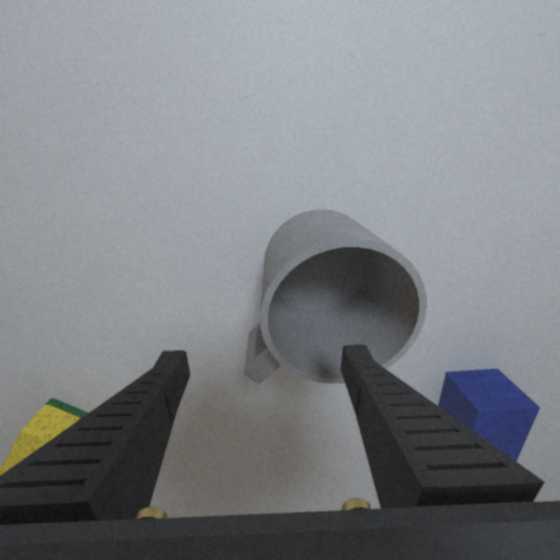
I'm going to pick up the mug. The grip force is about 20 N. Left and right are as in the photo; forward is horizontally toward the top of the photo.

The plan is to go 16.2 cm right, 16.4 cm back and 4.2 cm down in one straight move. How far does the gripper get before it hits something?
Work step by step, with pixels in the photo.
Path of the gripper's tip: (265, 360) to (475, 486)
Height above the table: 9.9 cm to 5.7 cm
Nothing is in the way.
Answer: All the way
